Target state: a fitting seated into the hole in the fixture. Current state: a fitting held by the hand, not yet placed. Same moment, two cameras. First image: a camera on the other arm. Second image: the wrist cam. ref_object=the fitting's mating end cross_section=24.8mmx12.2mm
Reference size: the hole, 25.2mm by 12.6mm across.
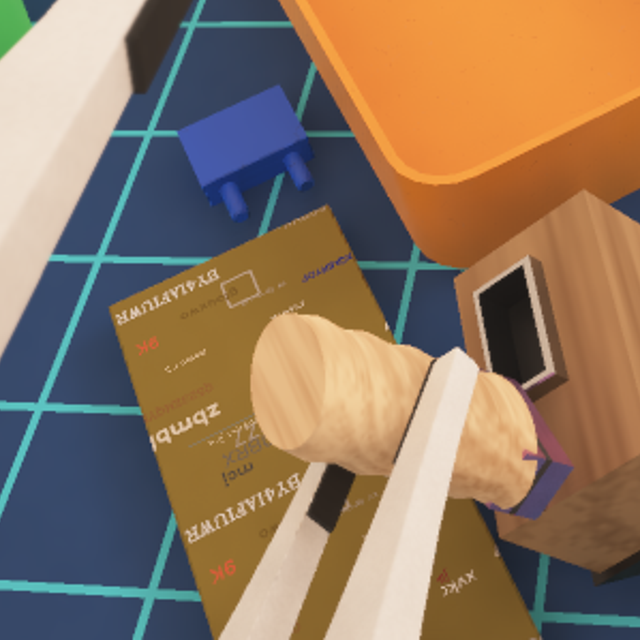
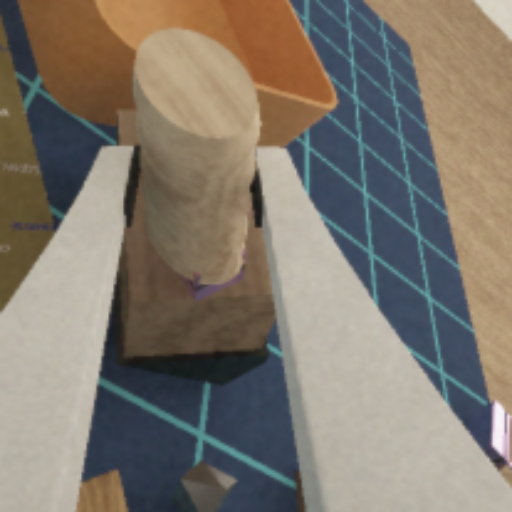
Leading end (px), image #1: [529, 449]
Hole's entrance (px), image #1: [510, 330]
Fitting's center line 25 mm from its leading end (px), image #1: [426, 419]
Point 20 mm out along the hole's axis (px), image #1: [443, 297]
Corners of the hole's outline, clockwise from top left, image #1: [477, 294], [522, 264], [546, 369], [497, 400]
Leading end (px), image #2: [193, 250]
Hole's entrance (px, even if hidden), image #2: [181, 165]
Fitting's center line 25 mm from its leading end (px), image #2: [194, 186]
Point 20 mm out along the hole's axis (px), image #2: [191, 111]
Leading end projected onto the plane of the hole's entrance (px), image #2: [192, 253]
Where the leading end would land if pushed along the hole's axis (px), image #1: [534, 451]
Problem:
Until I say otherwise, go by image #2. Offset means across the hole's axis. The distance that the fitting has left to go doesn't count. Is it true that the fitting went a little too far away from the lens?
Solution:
No
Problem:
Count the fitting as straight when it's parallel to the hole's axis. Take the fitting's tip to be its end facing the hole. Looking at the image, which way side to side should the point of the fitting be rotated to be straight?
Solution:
Left
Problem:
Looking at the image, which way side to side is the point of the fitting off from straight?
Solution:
Right
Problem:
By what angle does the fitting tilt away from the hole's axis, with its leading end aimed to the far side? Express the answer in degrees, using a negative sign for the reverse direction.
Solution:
2
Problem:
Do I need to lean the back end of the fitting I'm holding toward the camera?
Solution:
No.
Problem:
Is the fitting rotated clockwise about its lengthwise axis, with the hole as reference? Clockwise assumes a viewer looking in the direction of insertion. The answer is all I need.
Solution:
No
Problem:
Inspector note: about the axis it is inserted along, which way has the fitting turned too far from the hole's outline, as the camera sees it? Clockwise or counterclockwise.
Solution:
counterclockwise
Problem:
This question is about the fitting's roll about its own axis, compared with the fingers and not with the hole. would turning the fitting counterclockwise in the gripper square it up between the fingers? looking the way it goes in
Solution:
no
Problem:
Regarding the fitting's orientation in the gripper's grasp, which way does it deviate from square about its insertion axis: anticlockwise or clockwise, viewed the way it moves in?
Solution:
Anticlockwise
